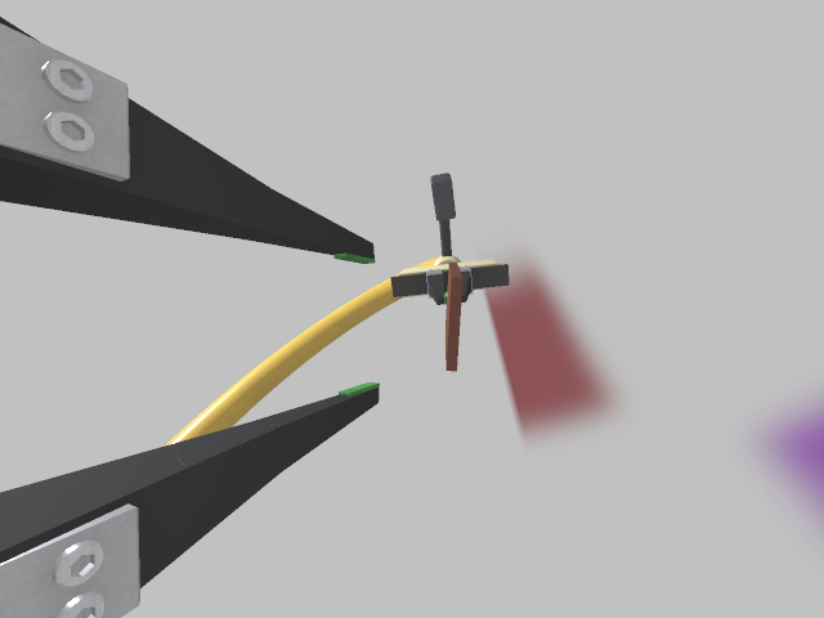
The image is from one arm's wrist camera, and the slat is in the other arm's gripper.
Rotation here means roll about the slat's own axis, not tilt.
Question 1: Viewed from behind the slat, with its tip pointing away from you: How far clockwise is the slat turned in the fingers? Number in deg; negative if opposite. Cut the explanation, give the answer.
-9
